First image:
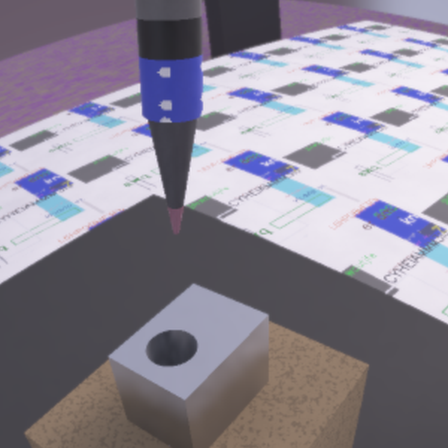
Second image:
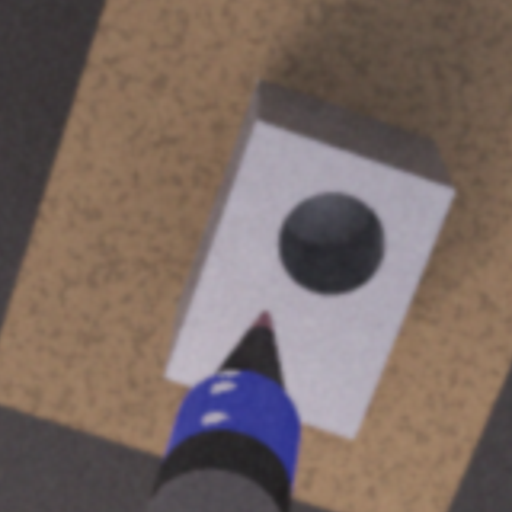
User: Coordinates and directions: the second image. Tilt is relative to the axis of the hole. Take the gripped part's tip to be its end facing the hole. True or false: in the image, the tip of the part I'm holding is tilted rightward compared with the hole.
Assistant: True

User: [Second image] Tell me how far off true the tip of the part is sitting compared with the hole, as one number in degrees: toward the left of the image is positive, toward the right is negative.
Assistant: -5°

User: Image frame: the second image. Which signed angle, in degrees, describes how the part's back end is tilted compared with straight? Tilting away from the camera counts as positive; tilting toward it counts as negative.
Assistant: +3°

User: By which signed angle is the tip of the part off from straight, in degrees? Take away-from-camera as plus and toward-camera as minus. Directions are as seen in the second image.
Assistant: -3°

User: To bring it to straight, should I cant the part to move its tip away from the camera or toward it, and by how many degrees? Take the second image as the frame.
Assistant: Tip away from the camera, 3°

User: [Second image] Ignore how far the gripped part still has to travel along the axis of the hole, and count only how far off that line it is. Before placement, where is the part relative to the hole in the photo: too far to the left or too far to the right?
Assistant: It's too far to the left.

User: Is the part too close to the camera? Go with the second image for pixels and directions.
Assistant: Yes.

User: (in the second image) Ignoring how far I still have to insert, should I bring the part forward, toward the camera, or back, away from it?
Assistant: I should bring it back.
